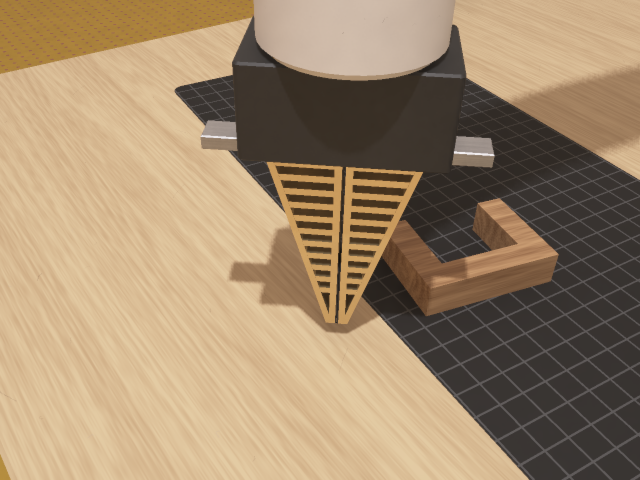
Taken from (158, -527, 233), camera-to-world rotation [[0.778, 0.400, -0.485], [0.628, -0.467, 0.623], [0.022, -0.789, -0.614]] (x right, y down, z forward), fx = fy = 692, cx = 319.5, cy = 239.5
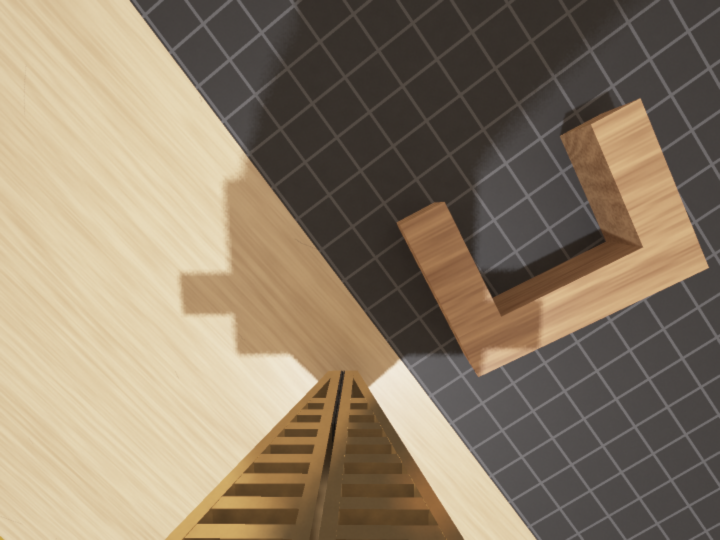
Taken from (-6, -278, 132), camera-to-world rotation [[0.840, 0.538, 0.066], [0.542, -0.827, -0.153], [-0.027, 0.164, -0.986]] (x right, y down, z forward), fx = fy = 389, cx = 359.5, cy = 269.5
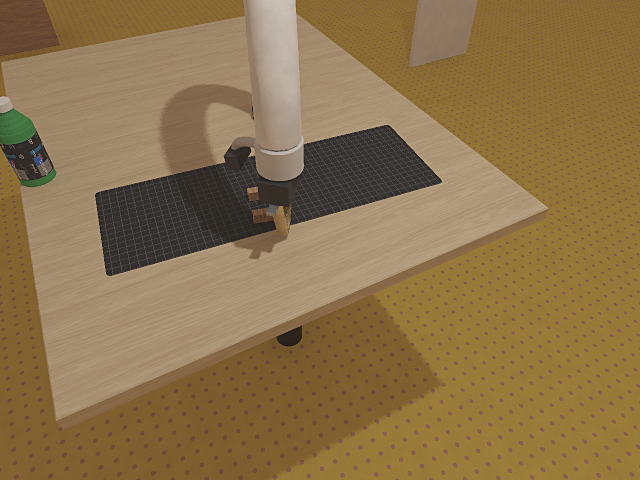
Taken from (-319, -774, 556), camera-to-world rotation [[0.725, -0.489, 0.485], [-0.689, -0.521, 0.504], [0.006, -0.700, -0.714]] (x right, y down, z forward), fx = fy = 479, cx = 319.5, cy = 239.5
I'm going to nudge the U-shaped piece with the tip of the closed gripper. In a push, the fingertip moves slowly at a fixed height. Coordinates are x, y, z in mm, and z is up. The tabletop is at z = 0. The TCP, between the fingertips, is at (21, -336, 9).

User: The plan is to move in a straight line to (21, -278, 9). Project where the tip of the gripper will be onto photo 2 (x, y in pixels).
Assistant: (442, 252)

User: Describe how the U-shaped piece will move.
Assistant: It slides, and turns clockwise by about 15° (seen from above).

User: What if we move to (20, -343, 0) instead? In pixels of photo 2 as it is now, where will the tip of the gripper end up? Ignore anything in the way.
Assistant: (332, 397)

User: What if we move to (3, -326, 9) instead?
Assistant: (313, 342)
